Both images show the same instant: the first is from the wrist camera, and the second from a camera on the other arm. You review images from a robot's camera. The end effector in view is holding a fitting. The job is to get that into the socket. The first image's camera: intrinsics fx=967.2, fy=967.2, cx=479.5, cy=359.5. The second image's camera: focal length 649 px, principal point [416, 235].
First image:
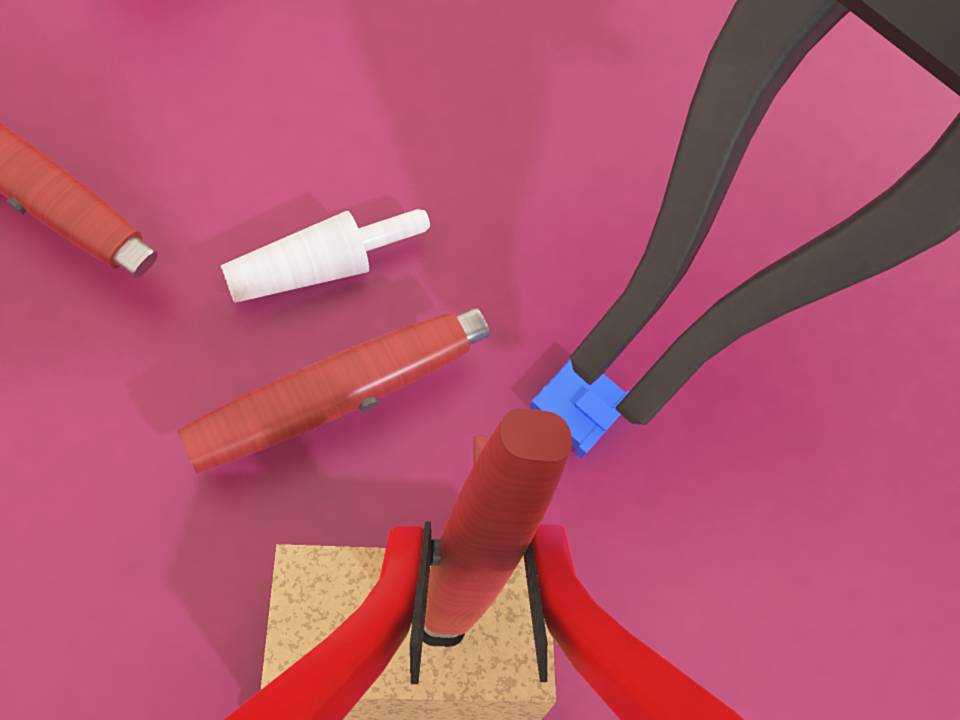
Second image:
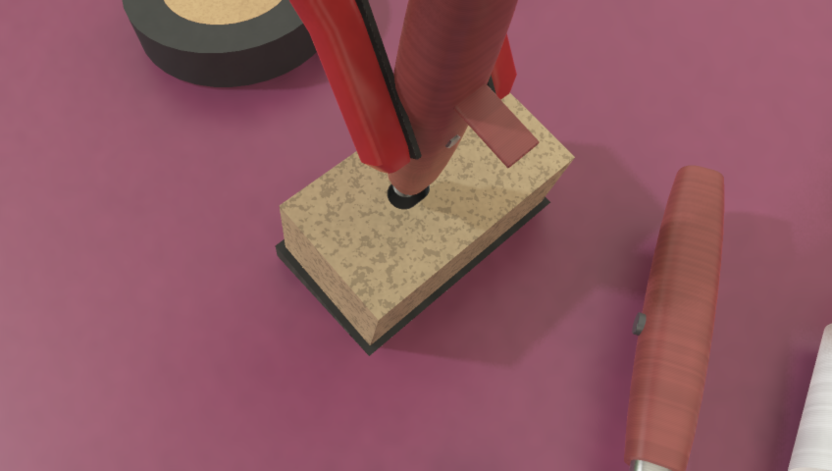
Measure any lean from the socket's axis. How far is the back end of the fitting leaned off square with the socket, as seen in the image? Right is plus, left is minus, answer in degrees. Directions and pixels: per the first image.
4°
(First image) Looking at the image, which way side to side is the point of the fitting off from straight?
Left
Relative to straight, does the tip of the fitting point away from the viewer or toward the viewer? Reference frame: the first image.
toward
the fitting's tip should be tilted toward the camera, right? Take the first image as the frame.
no
